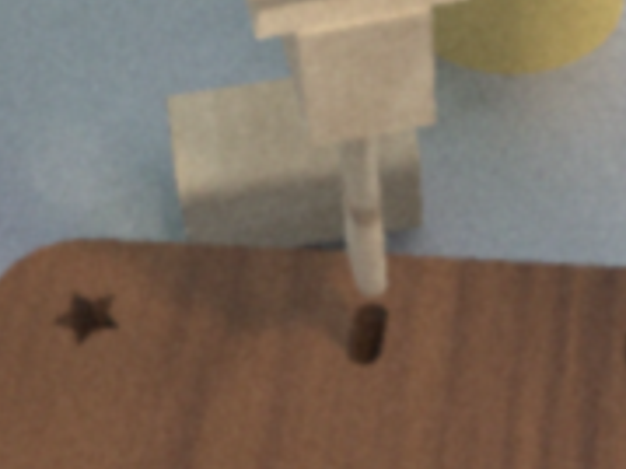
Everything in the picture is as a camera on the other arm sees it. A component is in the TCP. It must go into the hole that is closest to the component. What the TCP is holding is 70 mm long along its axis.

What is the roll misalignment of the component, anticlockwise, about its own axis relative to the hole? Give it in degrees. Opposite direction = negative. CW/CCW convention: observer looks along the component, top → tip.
19

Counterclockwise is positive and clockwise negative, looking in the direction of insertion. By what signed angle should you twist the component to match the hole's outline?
-19°

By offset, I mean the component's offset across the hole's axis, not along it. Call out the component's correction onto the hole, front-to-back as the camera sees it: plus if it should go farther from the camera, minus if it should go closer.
+3 mm

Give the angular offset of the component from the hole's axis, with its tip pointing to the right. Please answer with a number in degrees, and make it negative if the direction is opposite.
0

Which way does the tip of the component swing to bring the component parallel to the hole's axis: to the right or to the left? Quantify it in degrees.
0 degrees

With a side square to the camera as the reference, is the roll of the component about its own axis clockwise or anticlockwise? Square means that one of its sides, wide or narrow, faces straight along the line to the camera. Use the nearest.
Anticlockwise

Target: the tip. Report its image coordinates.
(366, 269)

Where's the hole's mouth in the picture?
(367, 333)

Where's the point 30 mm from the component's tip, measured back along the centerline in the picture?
(350, 79)

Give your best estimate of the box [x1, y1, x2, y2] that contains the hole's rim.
[347, 302, 387, 364]

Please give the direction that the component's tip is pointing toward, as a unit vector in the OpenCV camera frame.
[0.08, 0.58, 0.81]

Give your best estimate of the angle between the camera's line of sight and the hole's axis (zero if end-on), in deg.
39 degrees

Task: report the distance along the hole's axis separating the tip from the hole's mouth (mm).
16 mm

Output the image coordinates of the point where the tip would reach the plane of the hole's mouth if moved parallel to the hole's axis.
(374, 351)

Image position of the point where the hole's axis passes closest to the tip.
(360, 250)
